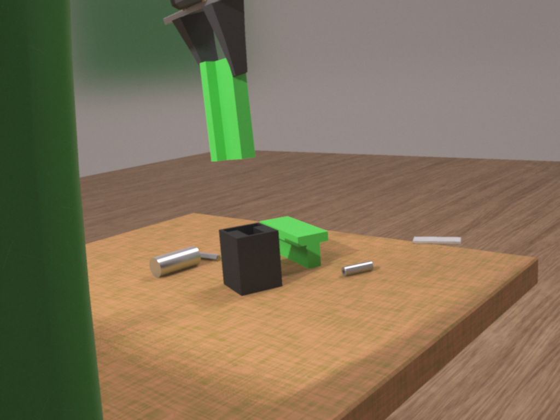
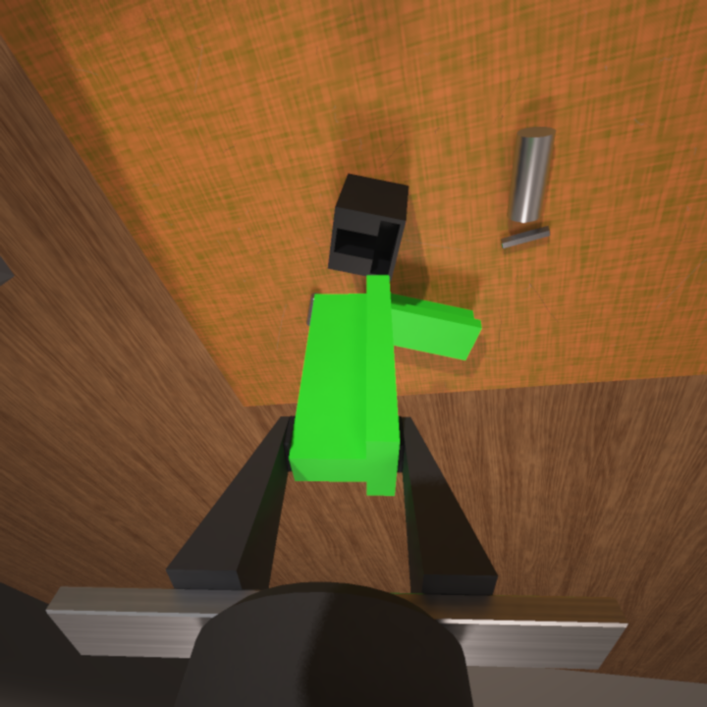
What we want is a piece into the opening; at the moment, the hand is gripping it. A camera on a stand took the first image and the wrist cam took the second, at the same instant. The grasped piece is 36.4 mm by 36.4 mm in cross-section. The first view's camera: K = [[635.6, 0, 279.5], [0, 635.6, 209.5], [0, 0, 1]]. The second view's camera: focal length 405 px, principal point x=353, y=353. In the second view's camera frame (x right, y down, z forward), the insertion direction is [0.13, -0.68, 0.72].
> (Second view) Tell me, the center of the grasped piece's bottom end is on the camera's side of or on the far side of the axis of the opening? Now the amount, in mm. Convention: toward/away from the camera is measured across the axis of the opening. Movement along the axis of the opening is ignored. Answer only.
4.5 mm to the camera's side
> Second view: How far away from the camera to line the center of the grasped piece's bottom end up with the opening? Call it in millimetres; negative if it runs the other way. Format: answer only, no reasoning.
4.5
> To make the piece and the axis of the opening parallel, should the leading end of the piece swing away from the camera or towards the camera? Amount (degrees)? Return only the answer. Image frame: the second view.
0.4 degrees away
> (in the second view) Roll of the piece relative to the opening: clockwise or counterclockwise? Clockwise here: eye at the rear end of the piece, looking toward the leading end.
counterclockwise
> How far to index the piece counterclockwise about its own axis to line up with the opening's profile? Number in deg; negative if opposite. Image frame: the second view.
-10.0
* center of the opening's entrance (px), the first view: x=248, y=230
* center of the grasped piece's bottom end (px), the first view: x=237, y=158
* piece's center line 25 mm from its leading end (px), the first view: x=234, y=132
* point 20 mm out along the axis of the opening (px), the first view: x=246, y=209
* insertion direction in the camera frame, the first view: [0.07, 0.97, 0.22]
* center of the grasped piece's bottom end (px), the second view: x=351, y=306
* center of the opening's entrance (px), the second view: x=364, y=246
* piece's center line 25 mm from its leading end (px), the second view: x=350, y=339
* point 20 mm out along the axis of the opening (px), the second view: x=360, y=262
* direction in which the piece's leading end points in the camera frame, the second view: [0.03, -0.70, 0.71]
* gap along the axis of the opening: 70.3 mm
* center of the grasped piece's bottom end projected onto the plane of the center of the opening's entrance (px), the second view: x=366, y=240
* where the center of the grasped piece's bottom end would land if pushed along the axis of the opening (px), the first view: x=243, y=230
